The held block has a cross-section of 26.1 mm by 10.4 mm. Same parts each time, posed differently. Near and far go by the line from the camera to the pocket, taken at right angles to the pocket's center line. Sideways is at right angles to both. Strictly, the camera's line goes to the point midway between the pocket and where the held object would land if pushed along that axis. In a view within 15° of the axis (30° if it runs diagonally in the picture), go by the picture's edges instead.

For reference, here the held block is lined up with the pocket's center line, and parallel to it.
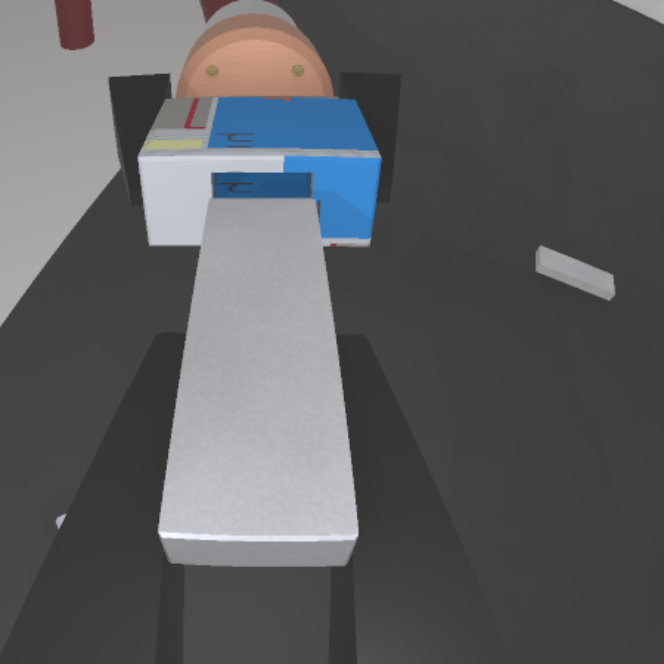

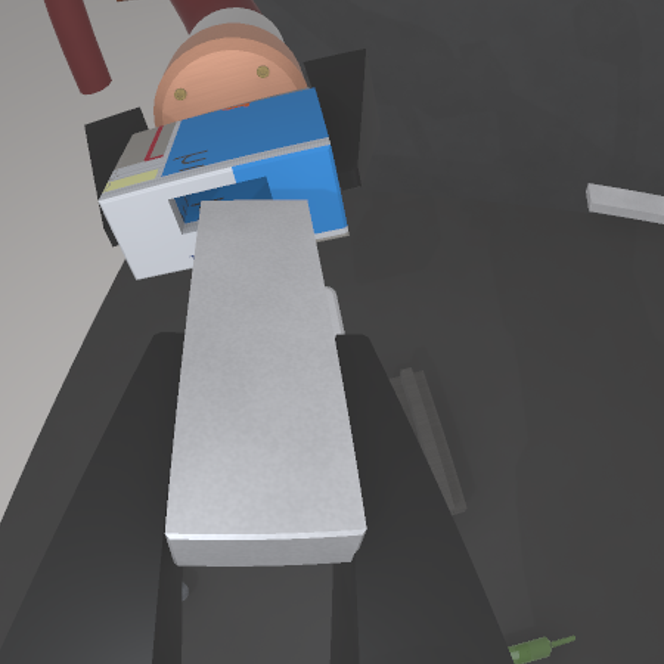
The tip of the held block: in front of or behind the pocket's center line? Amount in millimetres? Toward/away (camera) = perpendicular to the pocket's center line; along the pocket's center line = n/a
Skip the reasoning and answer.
3.3 mm in front
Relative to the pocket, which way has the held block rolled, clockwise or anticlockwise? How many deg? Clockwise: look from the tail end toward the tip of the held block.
15 degrees clockwise
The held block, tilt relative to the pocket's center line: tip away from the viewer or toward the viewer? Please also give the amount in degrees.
1 degree away

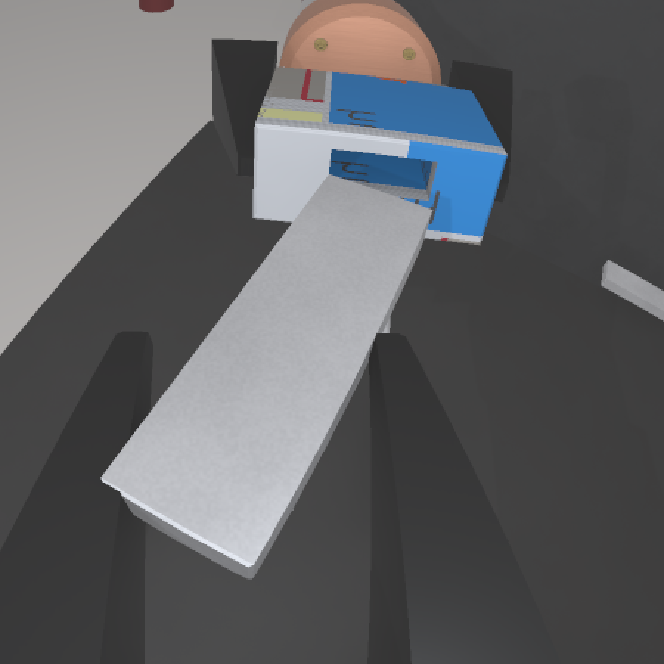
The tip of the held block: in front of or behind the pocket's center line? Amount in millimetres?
1.9 mm behind
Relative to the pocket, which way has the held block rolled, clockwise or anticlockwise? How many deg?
1 degree clockwise
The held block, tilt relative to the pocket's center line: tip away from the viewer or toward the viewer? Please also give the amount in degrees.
2 degrees toward

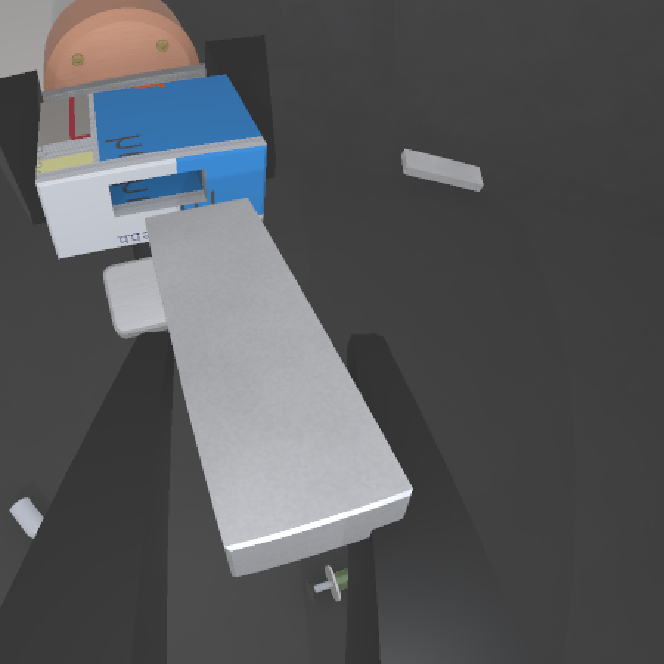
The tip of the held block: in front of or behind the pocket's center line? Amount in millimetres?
3.1 mm in front
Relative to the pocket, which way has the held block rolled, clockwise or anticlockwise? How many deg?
2 degrees anticlockwise
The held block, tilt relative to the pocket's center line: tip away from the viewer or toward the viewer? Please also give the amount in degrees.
11 degrees away

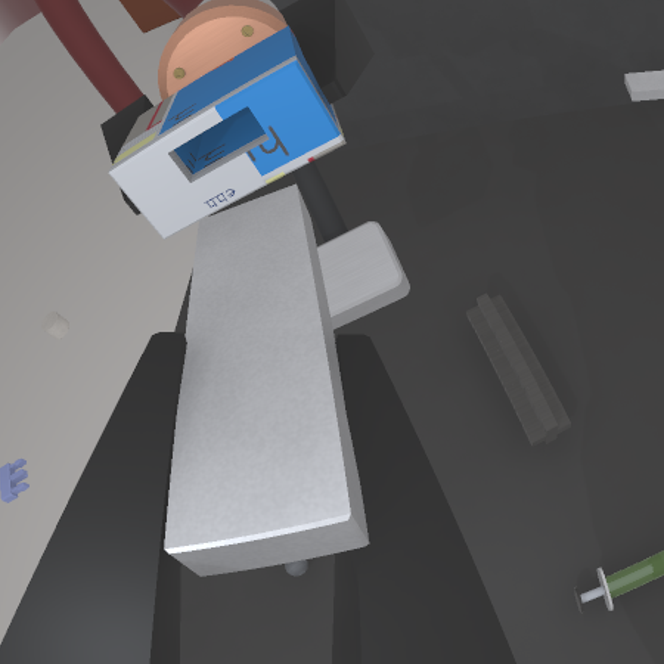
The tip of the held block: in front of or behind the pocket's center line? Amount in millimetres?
7.2 mm behind
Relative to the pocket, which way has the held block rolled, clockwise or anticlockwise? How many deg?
9 degrees clockwise
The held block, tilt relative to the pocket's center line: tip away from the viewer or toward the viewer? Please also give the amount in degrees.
1 degree away

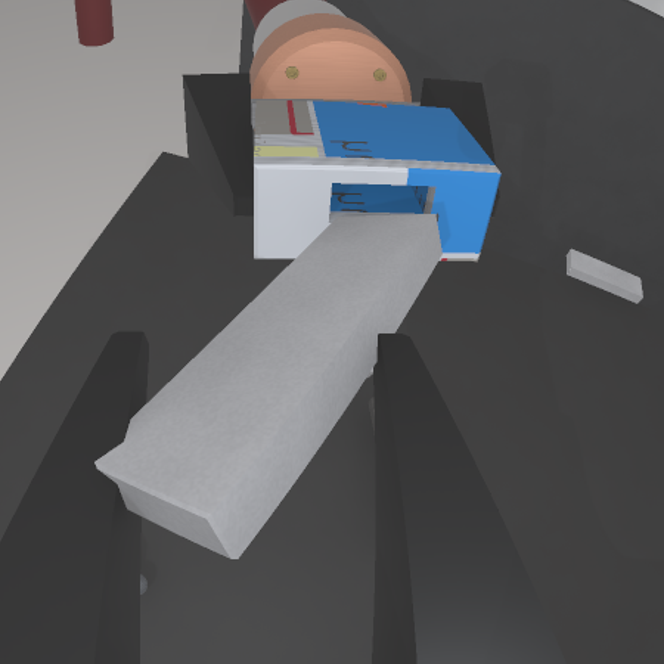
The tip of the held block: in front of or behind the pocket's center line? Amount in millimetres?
2.0 mm behind
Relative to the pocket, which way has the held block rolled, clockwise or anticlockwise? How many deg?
21 degrees anticlockwise
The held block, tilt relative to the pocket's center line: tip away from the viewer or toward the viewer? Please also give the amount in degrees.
15 degrees away

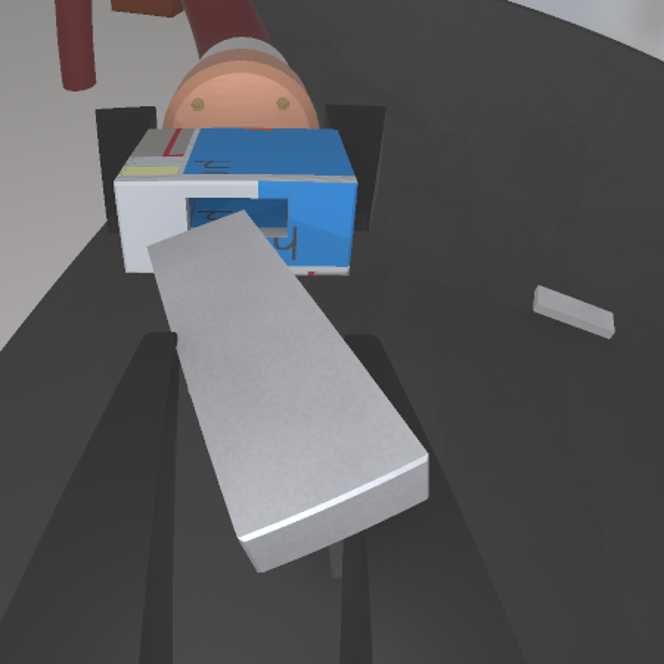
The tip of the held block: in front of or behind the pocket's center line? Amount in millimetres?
4.0 mm behind
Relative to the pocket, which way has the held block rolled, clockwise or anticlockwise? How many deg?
14 degrees anticlockwise
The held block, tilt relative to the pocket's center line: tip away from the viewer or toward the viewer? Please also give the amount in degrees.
7 degrees away

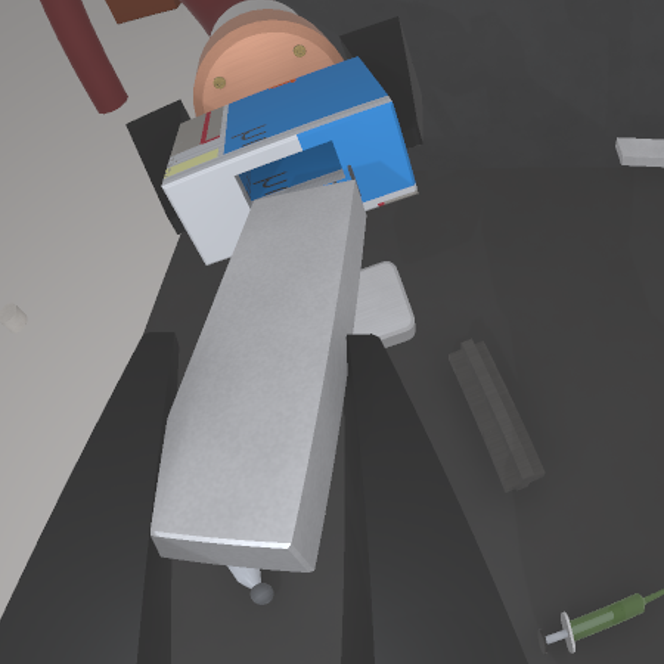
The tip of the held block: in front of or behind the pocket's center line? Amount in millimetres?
2.5 mm behind
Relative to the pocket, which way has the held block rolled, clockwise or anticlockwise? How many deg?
1 degree clockwise
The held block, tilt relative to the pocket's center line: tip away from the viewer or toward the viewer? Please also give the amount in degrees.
2 degrees toward
